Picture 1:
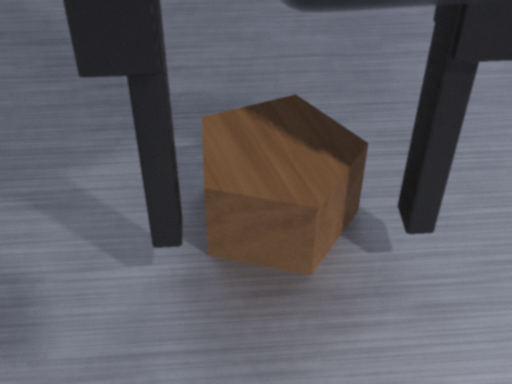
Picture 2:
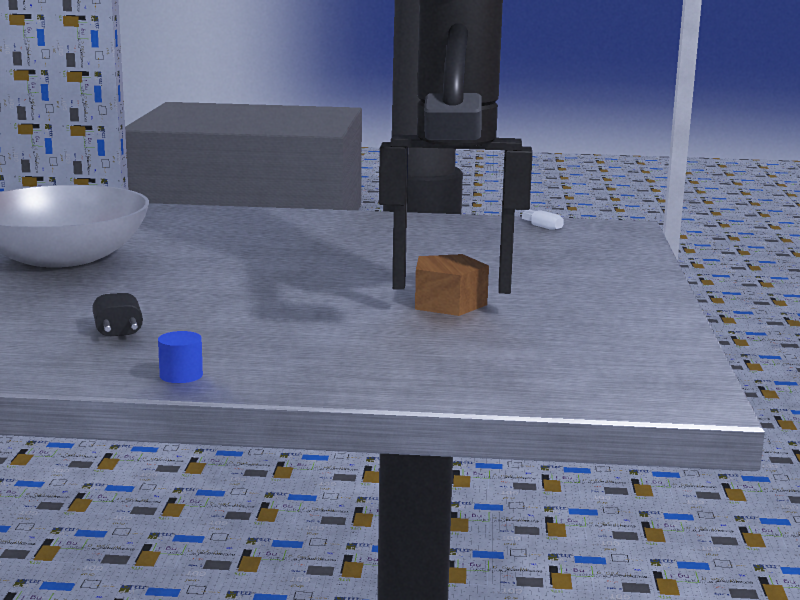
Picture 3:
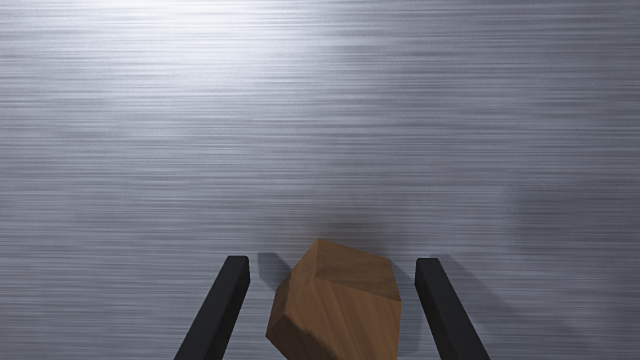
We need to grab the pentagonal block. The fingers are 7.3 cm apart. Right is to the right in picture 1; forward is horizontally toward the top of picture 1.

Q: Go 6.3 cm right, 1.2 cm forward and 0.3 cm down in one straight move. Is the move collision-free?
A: No.
